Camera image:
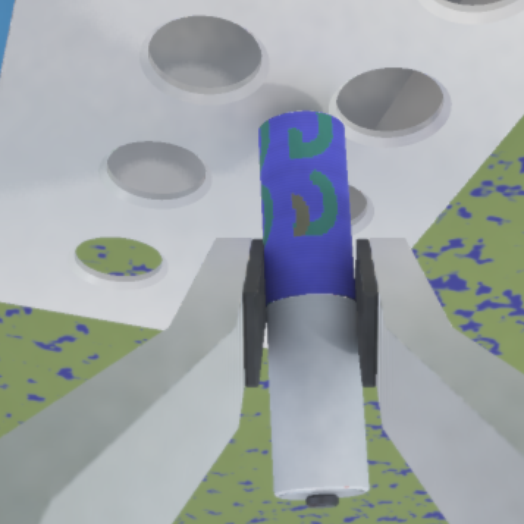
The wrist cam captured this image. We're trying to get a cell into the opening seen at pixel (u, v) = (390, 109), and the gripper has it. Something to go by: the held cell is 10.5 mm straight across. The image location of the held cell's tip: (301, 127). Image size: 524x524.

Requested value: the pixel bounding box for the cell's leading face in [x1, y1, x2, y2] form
[259, 109, 342, 144]
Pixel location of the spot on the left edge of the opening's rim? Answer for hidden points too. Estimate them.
(336, 111)
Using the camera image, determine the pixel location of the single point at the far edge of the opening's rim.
(388, 143)
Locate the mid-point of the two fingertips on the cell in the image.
(310, 280)
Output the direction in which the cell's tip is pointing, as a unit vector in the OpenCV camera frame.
[-0.05, -0.96, 0.27]
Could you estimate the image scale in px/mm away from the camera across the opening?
5.3
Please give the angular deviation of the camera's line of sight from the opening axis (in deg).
50°
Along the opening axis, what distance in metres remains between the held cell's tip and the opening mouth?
0.0026 m
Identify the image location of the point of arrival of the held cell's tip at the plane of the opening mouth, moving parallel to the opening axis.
(301, 110)
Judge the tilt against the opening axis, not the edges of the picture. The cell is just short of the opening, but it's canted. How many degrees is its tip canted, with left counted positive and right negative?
+2°
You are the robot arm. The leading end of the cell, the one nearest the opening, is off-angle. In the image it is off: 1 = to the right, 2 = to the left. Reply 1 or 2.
2
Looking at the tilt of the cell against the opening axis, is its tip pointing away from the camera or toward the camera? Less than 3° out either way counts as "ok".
Toward
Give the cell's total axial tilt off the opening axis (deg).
15°
